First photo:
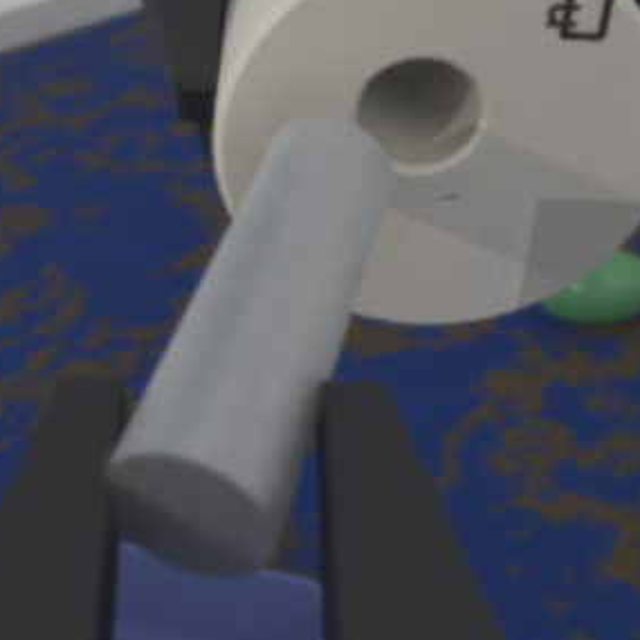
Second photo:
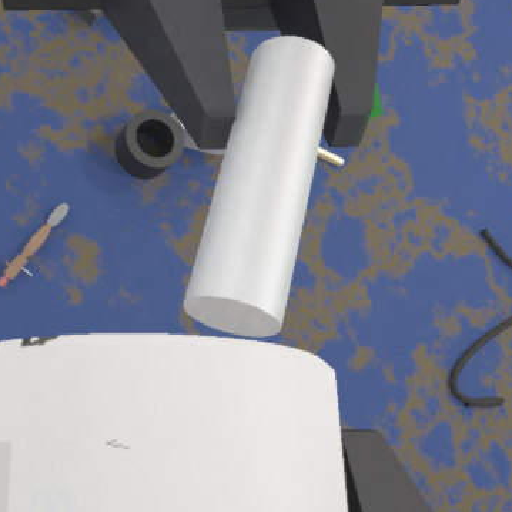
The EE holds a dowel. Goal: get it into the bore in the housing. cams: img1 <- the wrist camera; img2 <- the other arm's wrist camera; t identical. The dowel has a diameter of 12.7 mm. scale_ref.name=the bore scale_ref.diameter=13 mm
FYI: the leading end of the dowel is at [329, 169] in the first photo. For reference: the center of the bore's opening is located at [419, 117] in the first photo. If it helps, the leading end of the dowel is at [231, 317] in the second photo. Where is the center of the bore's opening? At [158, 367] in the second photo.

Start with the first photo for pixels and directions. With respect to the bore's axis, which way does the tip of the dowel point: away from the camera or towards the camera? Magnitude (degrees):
towards, 0.8°

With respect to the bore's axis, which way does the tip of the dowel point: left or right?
right
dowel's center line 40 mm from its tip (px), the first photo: [193, 500]
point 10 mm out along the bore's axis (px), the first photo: [431, 169]
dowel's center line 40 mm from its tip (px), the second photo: [290, 74]

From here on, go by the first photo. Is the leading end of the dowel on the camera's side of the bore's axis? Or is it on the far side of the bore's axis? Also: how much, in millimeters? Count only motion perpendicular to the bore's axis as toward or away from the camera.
far side, 0.4 mm

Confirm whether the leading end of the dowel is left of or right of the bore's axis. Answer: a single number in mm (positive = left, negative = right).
9.8
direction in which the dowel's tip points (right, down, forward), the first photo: [0.32, -0.52, 0.80]
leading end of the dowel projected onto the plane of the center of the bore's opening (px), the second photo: [233, 370]
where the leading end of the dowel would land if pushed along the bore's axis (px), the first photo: [326, 134]
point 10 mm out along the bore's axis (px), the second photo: [157, 287]

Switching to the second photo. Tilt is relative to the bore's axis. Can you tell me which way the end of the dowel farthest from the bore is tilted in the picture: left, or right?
Right

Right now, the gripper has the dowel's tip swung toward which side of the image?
Left
